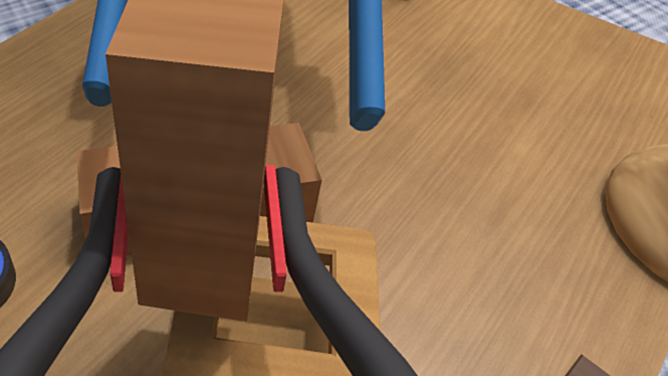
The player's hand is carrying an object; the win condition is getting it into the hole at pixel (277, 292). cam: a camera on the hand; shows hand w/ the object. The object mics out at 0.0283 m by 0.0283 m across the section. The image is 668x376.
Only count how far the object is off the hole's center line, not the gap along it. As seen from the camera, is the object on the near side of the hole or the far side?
far
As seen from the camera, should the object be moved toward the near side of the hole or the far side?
near
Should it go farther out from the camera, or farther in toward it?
Farther in toward the camera, 1.0 mm.
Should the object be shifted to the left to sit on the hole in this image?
No
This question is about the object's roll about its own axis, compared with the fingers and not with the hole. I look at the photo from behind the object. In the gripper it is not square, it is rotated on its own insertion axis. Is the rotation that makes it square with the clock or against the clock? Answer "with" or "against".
against
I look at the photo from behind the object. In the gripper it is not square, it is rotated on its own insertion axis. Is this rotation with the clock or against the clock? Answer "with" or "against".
with
